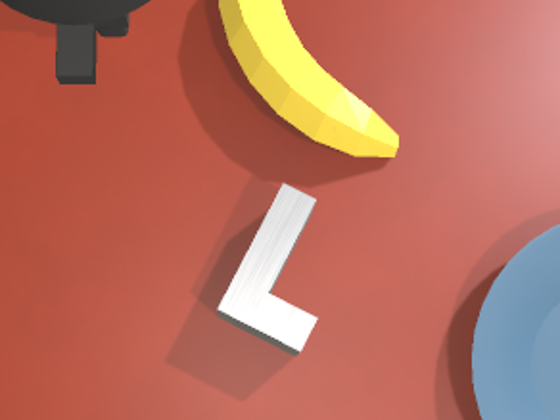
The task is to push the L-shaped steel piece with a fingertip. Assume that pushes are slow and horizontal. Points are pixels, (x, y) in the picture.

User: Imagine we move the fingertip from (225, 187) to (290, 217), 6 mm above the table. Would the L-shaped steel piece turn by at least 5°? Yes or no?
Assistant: Yes
